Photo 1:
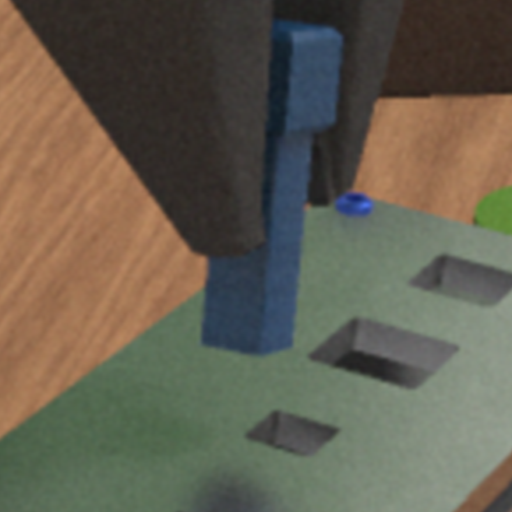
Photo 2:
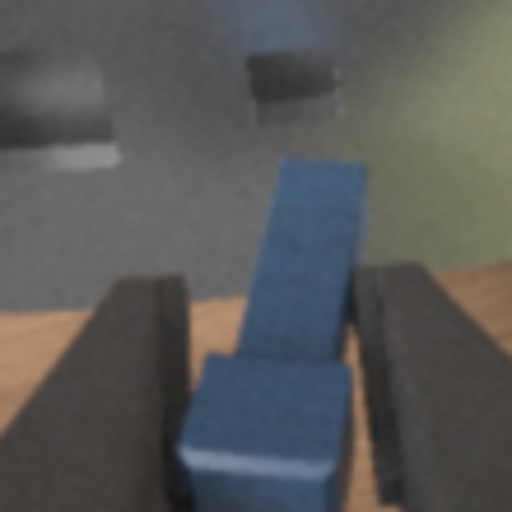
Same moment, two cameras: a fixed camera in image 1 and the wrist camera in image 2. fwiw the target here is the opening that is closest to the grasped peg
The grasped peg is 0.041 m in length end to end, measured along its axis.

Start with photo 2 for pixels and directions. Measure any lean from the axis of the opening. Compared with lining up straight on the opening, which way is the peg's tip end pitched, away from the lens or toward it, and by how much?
Toward the lens, 6°
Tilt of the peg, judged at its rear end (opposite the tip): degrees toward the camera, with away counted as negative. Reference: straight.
-6°
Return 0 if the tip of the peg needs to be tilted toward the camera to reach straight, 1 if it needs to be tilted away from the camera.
1
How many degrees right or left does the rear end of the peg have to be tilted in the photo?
12° right.
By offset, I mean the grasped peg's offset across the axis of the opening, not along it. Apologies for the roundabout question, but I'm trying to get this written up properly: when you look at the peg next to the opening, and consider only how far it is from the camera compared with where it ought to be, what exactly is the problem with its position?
It's too far from the camera
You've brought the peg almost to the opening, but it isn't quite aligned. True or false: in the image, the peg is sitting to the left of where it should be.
False
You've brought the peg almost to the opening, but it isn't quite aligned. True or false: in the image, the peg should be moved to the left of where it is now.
True
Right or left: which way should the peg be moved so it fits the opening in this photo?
left
